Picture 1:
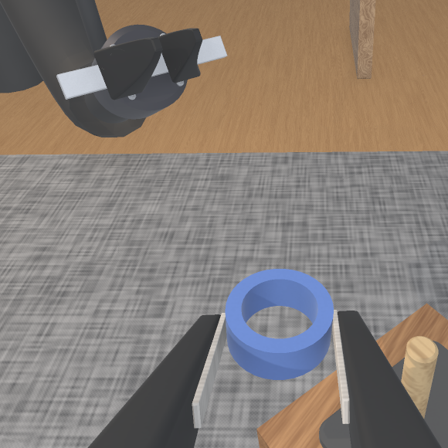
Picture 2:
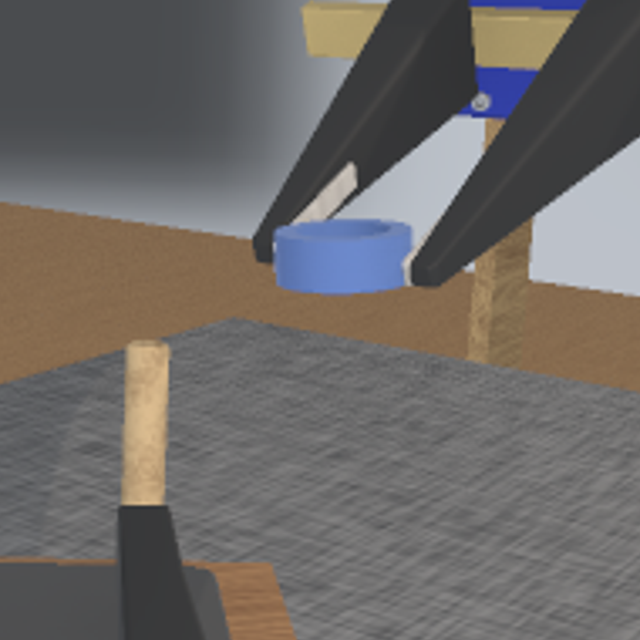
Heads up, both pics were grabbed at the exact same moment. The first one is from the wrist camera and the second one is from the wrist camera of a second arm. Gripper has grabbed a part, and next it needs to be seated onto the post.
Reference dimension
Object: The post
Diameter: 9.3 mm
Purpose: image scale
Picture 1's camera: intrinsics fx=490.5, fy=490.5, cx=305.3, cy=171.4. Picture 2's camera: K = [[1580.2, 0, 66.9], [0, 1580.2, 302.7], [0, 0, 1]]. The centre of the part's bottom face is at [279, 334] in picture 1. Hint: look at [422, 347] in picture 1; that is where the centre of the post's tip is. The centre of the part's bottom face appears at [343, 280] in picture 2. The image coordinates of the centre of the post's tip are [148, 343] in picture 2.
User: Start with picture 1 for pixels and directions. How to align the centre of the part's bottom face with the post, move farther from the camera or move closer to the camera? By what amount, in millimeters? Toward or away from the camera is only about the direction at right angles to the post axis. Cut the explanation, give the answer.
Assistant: 13 mm farther
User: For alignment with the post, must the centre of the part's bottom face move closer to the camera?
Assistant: no
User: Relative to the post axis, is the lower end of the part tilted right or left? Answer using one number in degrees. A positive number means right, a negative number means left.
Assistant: -4
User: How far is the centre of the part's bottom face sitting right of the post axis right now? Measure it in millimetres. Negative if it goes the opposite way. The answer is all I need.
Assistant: -40
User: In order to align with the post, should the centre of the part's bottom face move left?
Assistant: no
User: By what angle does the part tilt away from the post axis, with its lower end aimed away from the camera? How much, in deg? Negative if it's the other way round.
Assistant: -3
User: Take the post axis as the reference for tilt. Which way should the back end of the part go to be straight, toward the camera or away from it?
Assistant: Toward the camera, by 3°.
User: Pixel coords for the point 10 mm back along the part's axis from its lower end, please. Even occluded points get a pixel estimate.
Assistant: [279, 307]
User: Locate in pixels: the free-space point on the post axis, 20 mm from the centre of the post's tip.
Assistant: [431, 302]
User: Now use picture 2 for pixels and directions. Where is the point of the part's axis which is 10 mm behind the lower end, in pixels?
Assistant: [342, 231]
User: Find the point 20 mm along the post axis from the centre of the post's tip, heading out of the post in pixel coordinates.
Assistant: [151, 251]
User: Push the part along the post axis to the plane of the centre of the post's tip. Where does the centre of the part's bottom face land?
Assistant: [338, 369]
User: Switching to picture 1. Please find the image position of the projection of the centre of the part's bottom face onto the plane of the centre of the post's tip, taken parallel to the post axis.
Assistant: [282, 374]
